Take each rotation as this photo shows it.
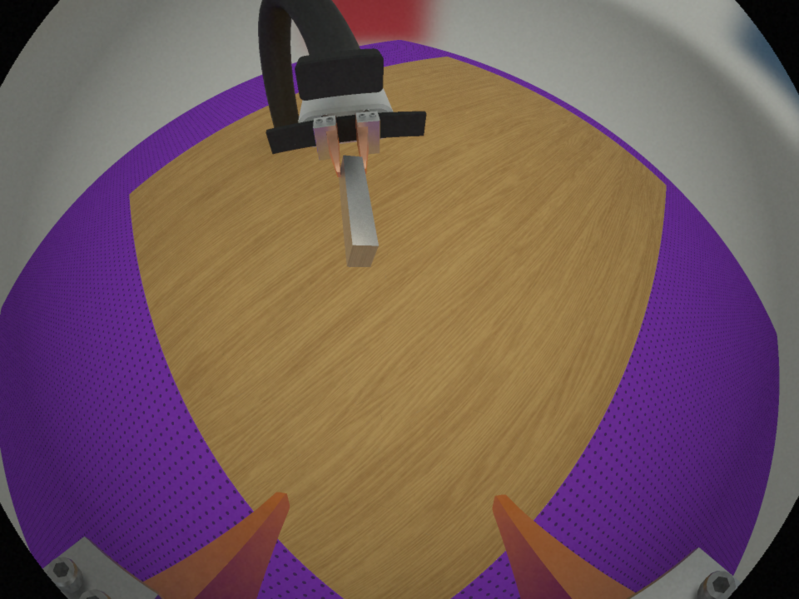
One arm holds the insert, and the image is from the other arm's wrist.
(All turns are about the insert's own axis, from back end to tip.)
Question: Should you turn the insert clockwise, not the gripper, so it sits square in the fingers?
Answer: no
